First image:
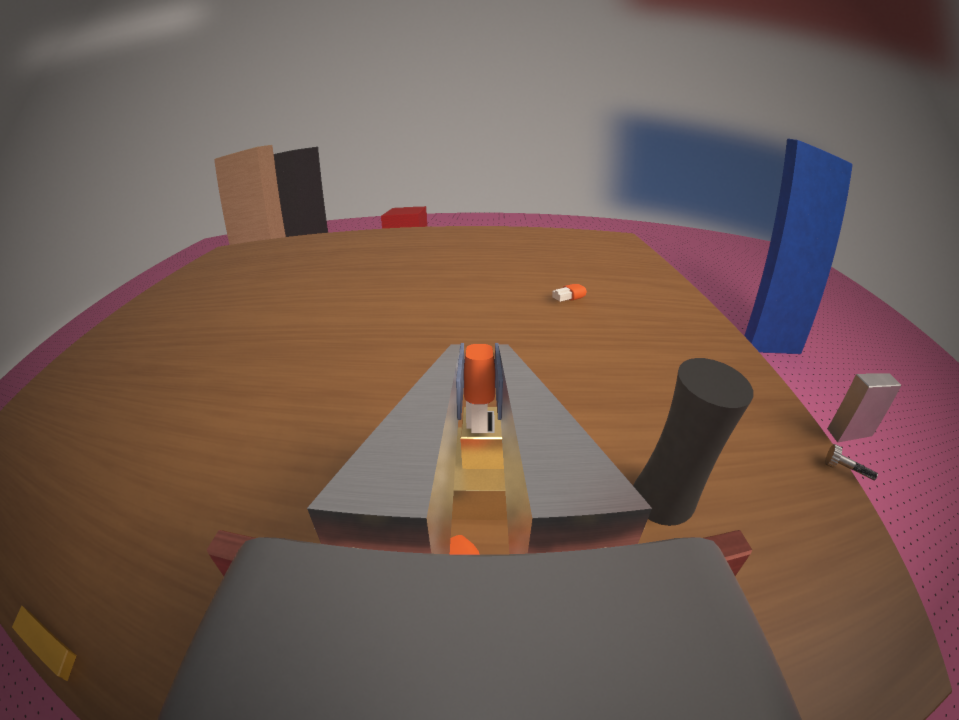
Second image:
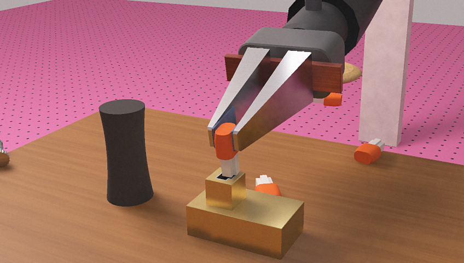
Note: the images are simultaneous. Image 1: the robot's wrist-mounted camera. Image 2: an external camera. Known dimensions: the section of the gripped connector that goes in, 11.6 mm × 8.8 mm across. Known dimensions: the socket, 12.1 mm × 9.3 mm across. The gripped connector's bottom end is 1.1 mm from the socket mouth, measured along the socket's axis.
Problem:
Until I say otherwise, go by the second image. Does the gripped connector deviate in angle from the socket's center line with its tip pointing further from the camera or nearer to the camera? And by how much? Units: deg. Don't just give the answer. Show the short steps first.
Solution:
If it were straight, the gripped connector would be seen about 64° from end-on
It's seen about 56° from end-on
Its top leans 64 - 56 = 8° nearer to the camera, so its tip points further from the camera
So: further, 8°

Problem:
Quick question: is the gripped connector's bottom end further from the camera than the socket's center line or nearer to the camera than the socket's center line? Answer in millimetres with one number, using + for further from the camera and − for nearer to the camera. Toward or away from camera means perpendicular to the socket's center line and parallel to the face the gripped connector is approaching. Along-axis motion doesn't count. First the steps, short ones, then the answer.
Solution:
The second image: tip at (230, 172), socket at (225, 175)
The first image: tip at (479, 425), socket at (484, 421)
Let g be the gap along the axis, d the offset away from the second image's camera, and s the offset to the right in the second image
s ≈ 3.5 mm
In the second image it looks 2.0 mm out along the axis: 0.9 g + 0.44 d = 2.0
In the first image it looks -1.6 mm out along the axis: 0.74 g - 0.6 d - 0.31 s = -1.6
Solving: g = 1.1 mm, d = 2.2 mm
So: +2.2

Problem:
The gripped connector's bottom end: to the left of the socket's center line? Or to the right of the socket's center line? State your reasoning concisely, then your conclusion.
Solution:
Tip at (230, 172), socket at (225, 175)
Gap along the axis ≈ 1.1 mm
Pushed straight in, it lands at (230, 173)
Its miss has a component of 5.3 px to the right
Scale that way ≈ 1.53 px/mm
Offset = 5.3 / 1.53 = 3.5 mm
So: right
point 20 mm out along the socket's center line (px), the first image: (484, 383)
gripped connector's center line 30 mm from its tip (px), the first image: (479, 358)
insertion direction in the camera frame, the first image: [0.01, 0.84, 0.54]
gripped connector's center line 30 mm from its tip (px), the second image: (225, 132)
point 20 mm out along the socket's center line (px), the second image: (224, 147)
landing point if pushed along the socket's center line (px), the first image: (479, 427)

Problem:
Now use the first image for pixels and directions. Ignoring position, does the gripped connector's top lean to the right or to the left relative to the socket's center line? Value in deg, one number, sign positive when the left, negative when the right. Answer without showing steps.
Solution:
-1

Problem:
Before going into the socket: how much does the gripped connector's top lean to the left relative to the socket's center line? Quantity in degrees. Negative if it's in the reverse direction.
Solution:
-1

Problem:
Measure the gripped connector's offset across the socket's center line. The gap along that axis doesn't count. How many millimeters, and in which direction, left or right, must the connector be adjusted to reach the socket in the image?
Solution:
2.1 mm, right

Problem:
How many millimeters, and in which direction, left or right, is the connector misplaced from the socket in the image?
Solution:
2.1 mm, left

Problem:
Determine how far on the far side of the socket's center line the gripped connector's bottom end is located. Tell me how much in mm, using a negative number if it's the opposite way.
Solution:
-3.6

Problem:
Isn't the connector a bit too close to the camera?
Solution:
Yes
